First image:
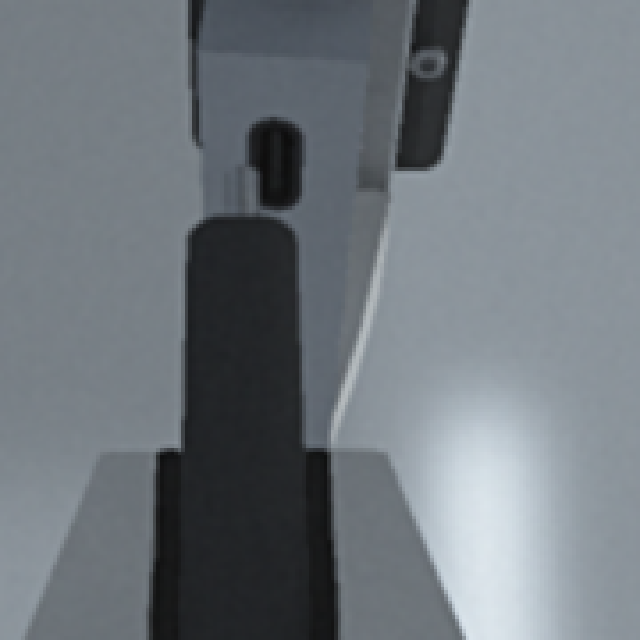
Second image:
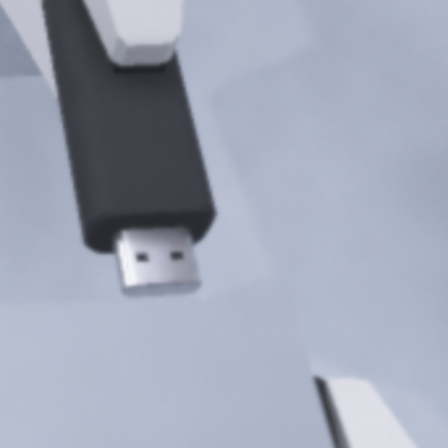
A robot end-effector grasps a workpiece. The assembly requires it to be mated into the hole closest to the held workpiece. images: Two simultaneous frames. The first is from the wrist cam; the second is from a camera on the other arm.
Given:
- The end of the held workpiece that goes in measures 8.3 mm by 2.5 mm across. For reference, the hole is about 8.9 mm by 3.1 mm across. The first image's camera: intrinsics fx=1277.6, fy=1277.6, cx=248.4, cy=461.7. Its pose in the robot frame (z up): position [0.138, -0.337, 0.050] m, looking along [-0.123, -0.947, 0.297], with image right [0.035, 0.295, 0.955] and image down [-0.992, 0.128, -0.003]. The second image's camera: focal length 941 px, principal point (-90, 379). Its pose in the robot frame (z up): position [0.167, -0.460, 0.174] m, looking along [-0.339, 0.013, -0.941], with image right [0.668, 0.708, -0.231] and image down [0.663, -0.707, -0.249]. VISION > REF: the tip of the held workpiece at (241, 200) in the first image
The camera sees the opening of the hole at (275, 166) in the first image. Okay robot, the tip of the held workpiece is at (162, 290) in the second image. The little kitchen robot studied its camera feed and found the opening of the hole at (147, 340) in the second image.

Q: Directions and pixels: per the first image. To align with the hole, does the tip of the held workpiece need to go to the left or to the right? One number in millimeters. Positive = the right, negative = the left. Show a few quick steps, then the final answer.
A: Leading end at (241, 200), hole at (275, 166)
Gap along the axis ≈ 7.3 mm
Pushed straight in, it lands at (250, 135)
Its miss has a component of 28.0 px to the left
Scale that way ≈ 12.16 px/mm
Offset = 28.0 / 12.16 = 2.3 mm
So: 2.3
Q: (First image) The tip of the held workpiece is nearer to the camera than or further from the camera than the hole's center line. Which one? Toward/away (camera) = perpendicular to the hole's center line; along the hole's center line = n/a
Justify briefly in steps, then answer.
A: The first image: leading end at (241, 200), hole at (275, 166)
The second image: leading end at (162, 290), hole at (147, 340)
Let g be the gap along the axis, d the offset away from the first image's camera, and s the offset to the right in the first image
s ≈ -2.3 mm
In the first image it looks 2.9 mm out along the axis: 0.7 g + 0.71 d + 0.01 s = 2.9
In the second image it looks 2.4 mm across the axis (right is positive): -0.97 d + 0.23 s = 2.4
Solving: g = 7.2 mm, d = -3.0 mm
So: nearer
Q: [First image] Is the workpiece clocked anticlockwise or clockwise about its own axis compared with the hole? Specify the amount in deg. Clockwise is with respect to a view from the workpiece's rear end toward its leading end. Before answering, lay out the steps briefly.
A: Across its leading end, its midline runs from (225, 200) to (257, 200)
Matched to the hole, that would run from (225, 200) to (257, 200)
So it's rolled about 0°
So: 0°
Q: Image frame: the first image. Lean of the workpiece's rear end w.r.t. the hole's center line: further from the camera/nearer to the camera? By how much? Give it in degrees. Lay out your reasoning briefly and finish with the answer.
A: If it were straight, the workpiece would be seen about 46° from end-on
It's seen about 48° from end-on
Its rear end leans 48 - 46 = 2° further from the camera, so its leading end points nearer to the camera
So: further, 2°
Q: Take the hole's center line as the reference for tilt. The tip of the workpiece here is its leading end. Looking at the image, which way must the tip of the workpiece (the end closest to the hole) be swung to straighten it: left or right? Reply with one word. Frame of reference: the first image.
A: right
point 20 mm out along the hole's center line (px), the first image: (251, 357)
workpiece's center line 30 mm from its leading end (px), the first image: (243, 543)
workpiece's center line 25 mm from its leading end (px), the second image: (121, 99)
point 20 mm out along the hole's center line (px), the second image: (116, 184)
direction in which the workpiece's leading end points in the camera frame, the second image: [0.07, 0.91, -0.41]
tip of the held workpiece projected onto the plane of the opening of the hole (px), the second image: (175, 350)
